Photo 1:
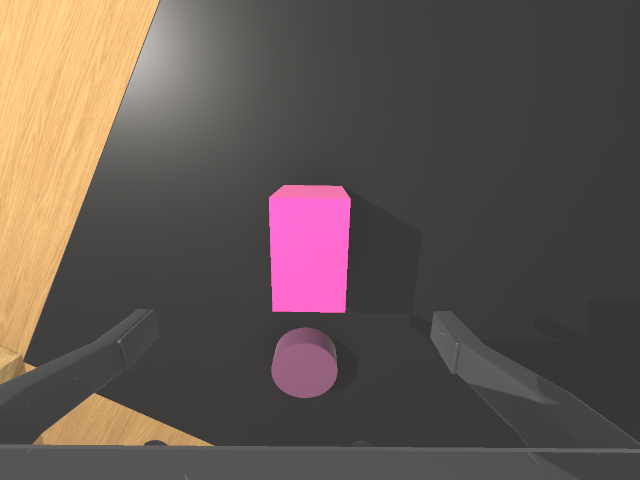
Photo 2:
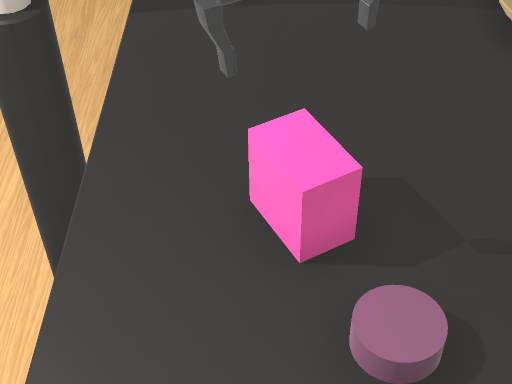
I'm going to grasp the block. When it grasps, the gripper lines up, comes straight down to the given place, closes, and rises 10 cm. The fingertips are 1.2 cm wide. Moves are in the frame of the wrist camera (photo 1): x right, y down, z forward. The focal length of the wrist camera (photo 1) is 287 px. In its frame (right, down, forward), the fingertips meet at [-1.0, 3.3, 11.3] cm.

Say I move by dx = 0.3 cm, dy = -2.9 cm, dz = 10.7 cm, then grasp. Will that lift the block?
Yes.
